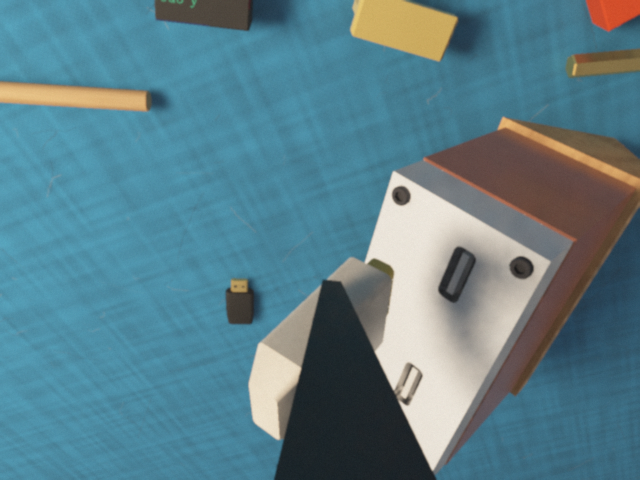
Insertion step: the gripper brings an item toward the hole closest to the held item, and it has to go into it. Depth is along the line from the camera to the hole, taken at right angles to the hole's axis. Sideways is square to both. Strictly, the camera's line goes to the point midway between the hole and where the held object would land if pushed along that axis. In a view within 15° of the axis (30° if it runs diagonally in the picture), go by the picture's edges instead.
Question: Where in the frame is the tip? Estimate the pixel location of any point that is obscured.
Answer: [380, 287]
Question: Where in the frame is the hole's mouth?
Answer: [456, 275]
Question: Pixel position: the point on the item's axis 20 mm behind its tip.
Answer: [335, 335]
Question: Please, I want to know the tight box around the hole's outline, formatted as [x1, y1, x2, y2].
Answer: [435, 243, 478, 305]
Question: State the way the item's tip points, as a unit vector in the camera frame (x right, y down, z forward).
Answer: [0.60, -0.51, 0.62]
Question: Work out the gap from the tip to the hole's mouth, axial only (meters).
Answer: 0.030
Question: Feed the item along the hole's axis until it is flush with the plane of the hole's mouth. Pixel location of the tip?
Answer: [441, 249]
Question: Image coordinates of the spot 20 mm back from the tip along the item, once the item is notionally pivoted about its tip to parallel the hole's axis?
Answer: [328, 318]
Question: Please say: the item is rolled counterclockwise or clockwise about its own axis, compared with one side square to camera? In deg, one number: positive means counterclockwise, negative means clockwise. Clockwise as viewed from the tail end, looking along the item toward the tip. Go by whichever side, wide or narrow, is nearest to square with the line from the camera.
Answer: 24
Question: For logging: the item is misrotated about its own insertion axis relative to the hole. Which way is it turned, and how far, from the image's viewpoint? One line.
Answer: counterclockwise 5 degrees
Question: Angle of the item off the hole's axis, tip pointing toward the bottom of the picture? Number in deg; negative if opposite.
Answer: -12
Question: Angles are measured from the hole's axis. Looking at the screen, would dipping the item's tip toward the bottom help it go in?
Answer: Yes
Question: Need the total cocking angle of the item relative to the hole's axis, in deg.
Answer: 13
